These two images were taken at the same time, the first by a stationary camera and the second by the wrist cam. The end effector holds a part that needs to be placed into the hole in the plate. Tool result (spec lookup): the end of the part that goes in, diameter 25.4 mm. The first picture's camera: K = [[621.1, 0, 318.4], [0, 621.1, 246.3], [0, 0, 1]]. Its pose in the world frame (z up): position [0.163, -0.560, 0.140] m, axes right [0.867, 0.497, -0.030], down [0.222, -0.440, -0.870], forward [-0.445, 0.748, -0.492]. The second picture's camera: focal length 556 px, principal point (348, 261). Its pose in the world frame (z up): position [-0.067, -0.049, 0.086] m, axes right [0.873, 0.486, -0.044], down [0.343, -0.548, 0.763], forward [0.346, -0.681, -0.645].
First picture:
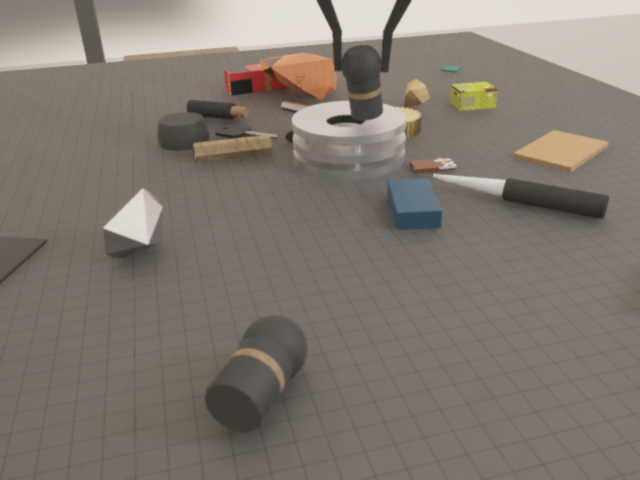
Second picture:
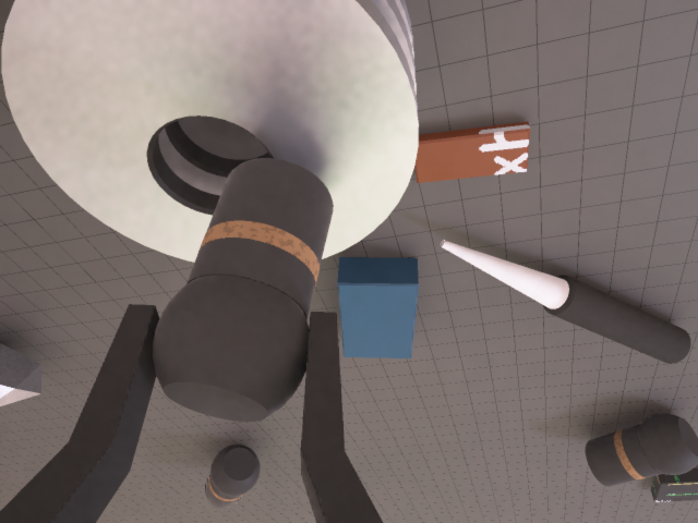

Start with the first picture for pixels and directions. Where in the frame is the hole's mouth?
(345, 120)
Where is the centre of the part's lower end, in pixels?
(367, 113)
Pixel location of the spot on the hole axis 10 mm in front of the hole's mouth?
(345, 108)
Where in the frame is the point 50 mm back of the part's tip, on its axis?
(359, 50)
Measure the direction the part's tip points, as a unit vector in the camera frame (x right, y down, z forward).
[0.16, 0.79, 0.59]
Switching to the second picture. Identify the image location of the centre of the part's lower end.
(281, 194)
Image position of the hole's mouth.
(213, 170)
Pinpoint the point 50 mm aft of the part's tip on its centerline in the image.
(216, 401)
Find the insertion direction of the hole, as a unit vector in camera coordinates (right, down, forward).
[0.04, -0.76, 0.64]
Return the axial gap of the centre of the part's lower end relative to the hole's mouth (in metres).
0.006 m
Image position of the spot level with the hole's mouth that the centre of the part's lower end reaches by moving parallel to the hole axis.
(283, 178)
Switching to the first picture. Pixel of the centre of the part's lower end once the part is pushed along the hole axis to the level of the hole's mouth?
(367, 120)
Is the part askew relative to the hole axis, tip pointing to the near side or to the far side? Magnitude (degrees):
far side, 7 deg
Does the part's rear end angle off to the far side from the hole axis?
no
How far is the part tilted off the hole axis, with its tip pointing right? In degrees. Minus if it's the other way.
7
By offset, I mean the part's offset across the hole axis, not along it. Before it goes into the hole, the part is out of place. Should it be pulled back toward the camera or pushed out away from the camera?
Pushed out
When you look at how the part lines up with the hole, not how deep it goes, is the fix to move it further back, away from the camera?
Yes
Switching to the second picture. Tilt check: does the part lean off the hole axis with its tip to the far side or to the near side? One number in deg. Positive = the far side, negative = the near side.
-9
